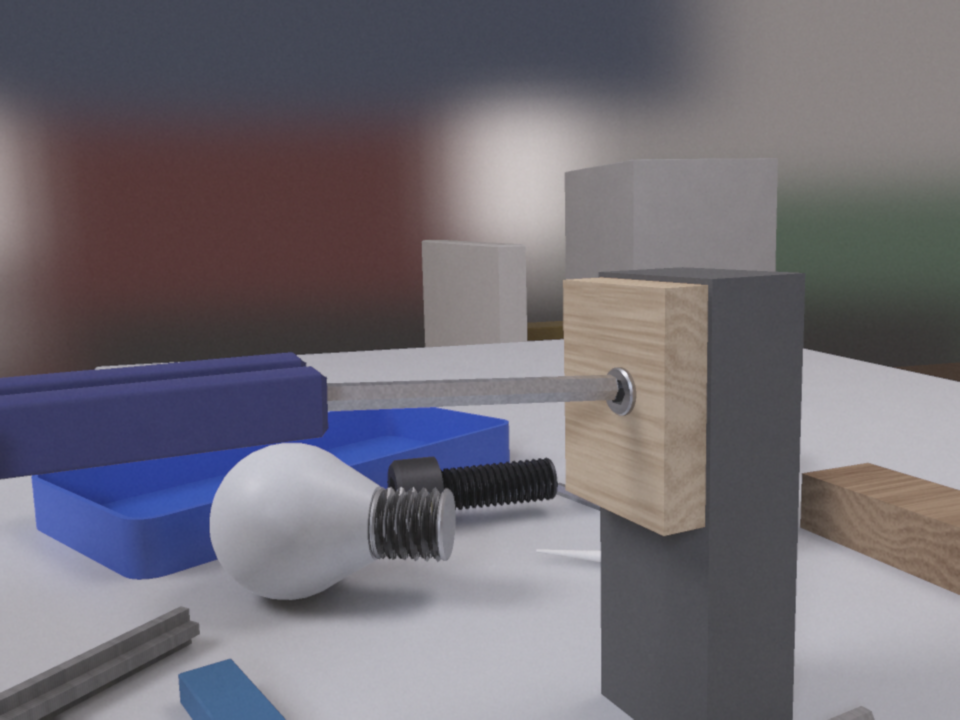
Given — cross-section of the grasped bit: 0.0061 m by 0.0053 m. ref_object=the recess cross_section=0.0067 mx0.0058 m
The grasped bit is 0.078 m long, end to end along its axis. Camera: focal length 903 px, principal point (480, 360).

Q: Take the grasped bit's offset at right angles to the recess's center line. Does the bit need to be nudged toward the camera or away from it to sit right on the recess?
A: Away from it

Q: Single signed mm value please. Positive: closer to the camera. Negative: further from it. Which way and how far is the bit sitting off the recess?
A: 2

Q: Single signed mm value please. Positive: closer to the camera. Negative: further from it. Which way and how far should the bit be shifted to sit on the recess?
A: -2

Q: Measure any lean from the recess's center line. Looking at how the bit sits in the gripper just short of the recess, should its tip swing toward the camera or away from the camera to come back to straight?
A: Its tip should swing 9.2° away from the camera.

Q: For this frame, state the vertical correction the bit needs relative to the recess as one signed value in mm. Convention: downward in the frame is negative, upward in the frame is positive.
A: -1 mm

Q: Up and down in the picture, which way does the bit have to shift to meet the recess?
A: Down

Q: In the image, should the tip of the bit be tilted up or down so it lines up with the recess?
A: up

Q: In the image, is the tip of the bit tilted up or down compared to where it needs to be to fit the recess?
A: down
